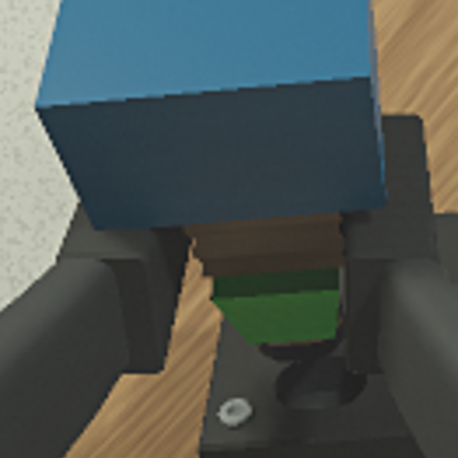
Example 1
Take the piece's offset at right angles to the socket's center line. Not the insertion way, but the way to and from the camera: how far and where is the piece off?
4 mm too far from the camera

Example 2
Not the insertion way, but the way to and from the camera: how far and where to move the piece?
4 mm closer to the camera

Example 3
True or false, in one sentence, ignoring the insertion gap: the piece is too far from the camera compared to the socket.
True, it is too far from the camera.

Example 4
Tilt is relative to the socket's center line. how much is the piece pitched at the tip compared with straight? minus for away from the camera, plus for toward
-14°

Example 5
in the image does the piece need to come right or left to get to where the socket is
right

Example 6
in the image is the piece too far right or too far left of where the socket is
too far left
